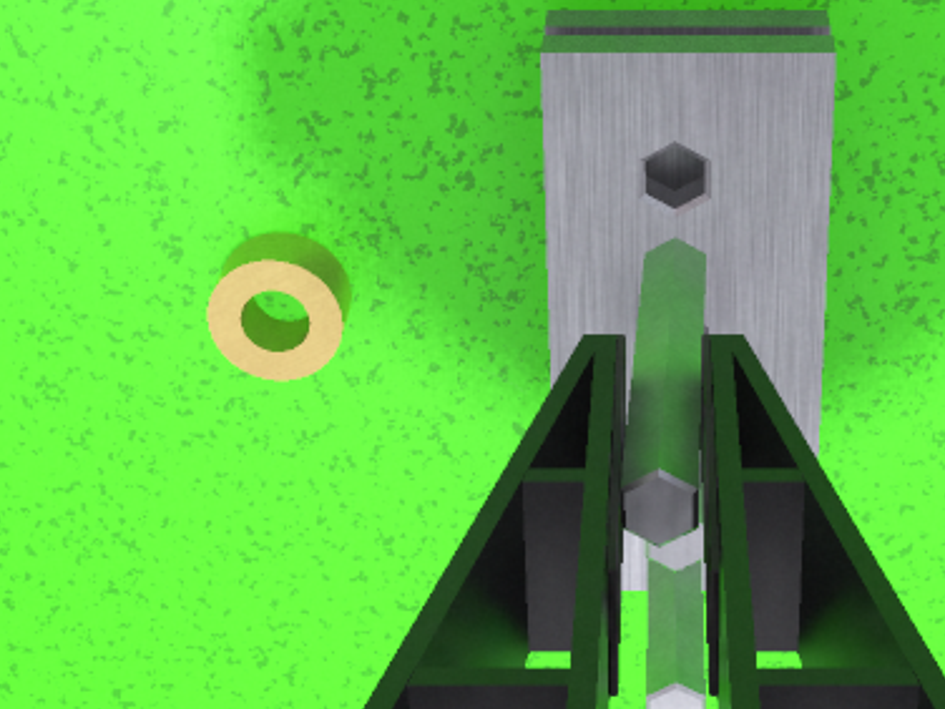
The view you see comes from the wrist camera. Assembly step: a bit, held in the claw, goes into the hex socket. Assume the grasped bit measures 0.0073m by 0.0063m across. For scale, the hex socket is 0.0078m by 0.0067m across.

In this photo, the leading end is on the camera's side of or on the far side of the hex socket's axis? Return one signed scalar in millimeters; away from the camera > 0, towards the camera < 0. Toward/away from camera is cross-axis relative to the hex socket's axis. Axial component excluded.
0
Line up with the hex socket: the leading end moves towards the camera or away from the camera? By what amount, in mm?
0 mm
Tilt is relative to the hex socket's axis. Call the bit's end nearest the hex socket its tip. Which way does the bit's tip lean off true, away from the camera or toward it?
Away
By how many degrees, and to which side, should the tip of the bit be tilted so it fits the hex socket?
2° to the left
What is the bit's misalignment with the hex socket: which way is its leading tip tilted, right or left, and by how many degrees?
Right, 2 degrees
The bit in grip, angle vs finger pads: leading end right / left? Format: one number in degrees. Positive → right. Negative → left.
2
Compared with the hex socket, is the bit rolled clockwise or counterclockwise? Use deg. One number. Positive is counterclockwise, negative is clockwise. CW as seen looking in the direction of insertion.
0
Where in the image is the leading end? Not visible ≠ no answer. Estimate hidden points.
(675, 268)
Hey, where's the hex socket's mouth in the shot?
(675, 180)
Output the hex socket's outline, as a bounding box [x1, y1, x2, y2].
[645, 149, 705, 209]
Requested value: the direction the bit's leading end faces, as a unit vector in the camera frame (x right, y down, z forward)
[0.03, -0.45, 0.89]
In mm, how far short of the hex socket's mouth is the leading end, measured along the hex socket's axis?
23 mm
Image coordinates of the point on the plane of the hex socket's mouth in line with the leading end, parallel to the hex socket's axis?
(674, 178)
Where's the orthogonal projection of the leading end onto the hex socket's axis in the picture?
(676, 269)
